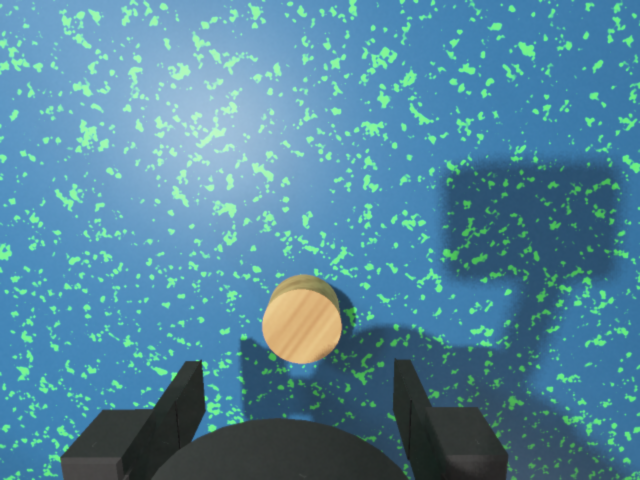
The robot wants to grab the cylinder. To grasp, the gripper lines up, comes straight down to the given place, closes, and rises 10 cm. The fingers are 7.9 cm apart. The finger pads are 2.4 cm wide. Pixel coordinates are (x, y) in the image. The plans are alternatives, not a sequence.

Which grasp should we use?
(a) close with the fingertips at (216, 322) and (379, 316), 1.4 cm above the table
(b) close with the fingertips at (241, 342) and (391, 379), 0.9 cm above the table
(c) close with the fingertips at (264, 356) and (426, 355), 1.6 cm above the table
(a)
